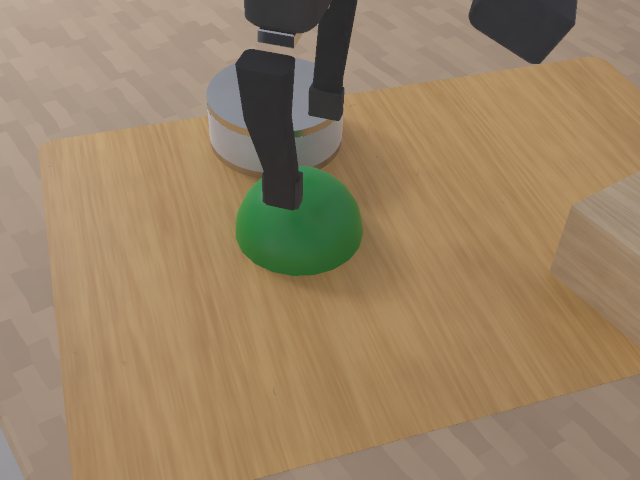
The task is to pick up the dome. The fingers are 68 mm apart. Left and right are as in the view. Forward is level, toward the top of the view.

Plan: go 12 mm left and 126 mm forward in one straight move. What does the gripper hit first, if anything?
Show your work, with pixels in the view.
Path of the gripper's tip: [305, 154] to [289, 33]
Height above the table: 55 mm to 55 mm
Nothing is in the way.
Answer: Nothing
